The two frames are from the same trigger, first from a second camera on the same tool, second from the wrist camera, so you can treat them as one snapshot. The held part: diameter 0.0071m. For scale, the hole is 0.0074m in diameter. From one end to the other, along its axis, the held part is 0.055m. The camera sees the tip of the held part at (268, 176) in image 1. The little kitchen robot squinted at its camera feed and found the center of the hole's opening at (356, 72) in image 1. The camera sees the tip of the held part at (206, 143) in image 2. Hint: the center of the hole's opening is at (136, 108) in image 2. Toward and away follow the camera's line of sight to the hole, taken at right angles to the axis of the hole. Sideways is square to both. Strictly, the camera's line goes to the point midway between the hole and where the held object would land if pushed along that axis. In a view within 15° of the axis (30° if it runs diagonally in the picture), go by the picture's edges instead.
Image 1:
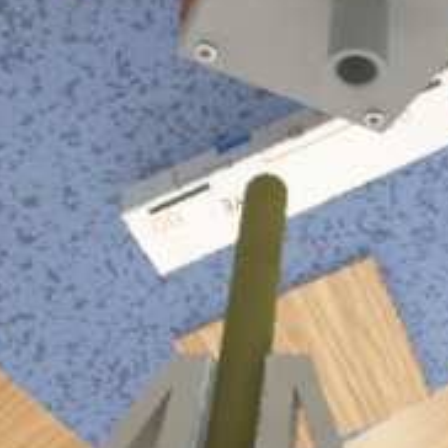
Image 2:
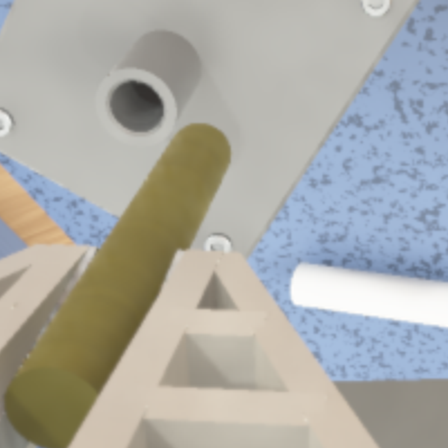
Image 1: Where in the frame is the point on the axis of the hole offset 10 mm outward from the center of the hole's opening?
(354, 114)

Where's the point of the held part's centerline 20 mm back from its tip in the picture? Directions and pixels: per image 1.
(253, 290)

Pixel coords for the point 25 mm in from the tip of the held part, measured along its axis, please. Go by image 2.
(156, 231)

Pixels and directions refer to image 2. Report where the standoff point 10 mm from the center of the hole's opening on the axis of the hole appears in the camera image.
(117, 135)

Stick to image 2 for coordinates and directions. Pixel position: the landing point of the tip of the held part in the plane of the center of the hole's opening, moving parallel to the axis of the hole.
(233, 86)

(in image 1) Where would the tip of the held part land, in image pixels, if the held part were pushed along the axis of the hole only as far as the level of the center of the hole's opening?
(281, 86)

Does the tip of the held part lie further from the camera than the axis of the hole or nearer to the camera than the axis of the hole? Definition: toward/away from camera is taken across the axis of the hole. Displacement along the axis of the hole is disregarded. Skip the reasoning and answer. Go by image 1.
further

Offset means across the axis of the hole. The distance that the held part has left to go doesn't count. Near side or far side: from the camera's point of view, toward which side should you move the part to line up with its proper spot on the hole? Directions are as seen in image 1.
Near side

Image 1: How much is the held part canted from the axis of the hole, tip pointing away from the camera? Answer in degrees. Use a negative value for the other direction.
-2

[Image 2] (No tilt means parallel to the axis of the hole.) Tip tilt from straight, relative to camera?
2° away from the camera.
